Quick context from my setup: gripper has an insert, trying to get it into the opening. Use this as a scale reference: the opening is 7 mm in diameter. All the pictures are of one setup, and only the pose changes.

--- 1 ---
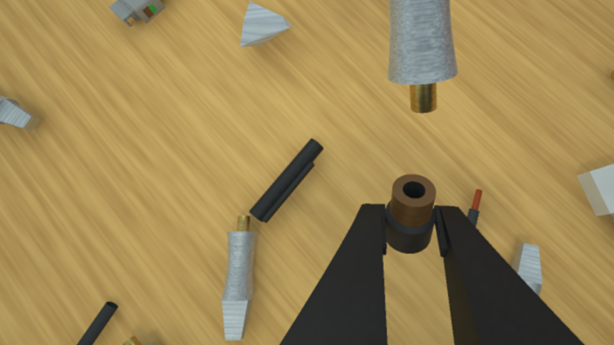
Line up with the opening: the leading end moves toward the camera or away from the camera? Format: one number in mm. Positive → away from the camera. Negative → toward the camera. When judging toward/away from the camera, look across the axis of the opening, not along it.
-1

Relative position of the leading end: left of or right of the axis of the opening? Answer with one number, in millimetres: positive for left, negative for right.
1

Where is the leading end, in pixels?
(423,108)

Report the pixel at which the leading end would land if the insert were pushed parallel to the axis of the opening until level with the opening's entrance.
(412,186)

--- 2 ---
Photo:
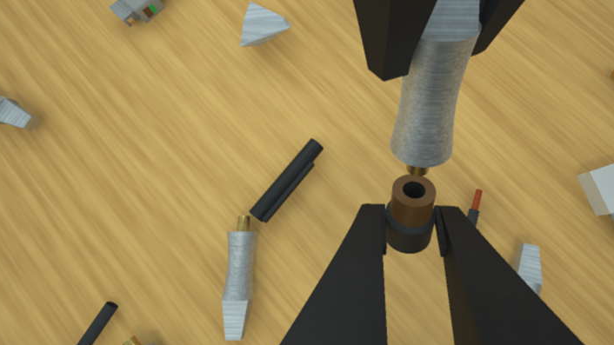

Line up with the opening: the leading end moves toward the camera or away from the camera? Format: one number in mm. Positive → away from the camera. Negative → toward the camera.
0

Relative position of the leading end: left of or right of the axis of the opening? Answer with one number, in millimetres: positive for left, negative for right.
0

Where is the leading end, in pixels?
(417,168)

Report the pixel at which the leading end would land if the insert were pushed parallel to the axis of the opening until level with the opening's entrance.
(414,189)

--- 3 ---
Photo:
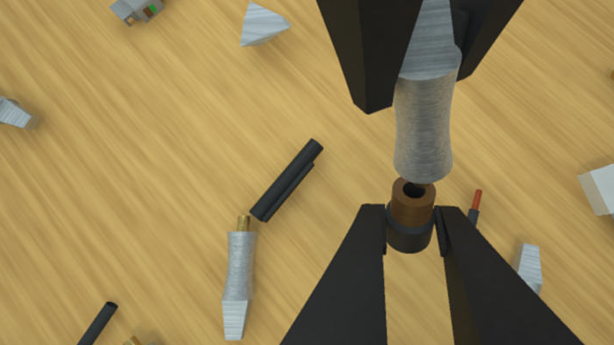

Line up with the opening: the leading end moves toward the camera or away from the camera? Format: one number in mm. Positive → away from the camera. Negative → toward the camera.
-2

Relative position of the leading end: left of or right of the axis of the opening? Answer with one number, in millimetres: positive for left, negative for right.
-2

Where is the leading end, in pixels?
(422,179)

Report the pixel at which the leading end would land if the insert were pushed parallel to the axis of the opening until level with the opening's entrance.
(421,185)

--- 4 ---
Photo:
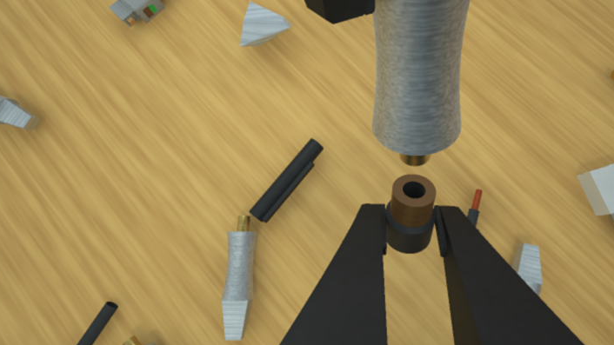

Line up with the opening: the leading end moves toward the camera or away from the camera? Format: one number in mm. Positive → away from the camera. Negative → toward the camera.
20

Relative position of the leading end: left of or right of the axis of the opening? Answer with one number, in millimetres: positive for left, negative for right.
1

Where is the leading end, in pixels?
(414,155)

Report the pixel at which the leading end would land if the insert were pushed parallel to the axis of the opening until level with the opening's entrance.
(401,243)

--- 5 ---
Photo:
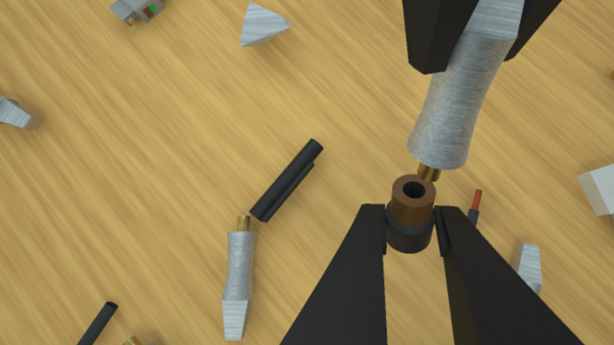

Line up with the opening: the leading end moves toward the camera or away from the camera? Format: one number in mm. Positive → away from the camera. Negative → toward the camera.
0

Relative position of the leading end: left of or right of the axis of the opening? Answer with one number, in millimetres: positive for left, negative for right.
-3

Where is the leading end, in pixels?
(427,174)

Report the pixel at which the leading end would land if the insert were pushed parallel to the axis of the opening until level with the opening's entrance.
(424,192)

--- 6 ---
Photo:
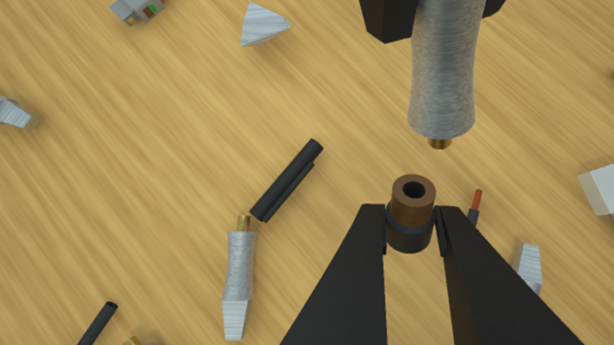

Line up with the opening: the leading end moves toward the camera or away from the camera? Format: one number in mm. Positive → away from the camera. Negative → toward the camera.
-2

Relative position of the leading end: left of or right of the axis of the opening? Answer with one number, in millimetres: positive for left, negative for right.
-5

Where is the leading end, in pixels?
(439,141)

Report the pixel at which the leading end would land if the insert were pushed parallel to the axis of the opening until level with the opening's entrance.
(430,187)

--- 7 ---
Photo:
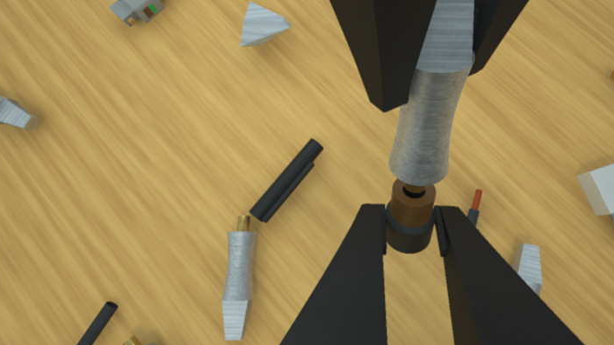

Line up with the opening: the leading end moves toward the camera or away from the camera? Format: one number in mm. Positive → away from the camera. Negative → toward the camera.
0

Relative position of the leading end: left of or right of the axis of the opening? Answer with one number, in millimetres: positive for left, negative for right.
0

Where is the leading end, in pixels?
(414,185)

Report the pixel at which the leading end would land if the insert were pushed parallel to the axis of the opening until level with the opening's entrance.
(414,189)

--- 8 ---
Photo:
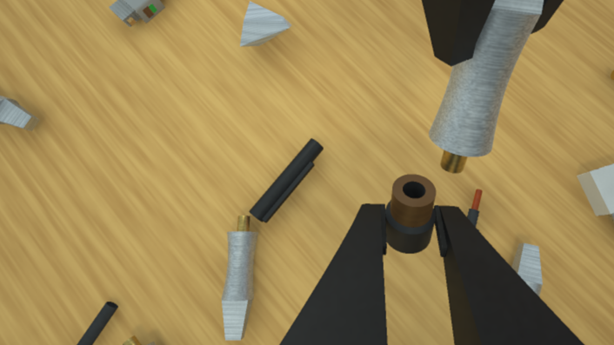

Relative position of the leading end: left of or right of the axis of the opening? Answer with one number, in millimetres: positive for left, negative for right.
-9

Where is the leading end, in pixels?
(451,166)

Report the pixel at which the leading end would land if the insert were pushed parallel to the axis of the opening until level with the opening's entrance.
(445,193)
